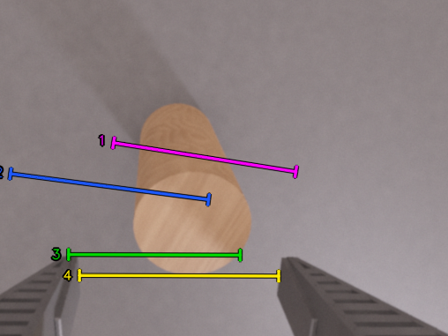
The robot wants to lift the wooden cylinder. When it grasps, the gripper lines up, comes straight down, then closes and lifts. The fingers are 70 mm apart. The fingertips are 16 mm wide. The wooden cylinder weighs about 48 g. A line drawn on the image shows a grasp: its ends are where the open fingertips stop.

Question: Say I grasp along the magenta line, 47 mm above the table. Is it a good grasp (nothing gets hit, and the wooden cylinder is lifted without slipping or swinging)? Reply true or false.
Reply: true
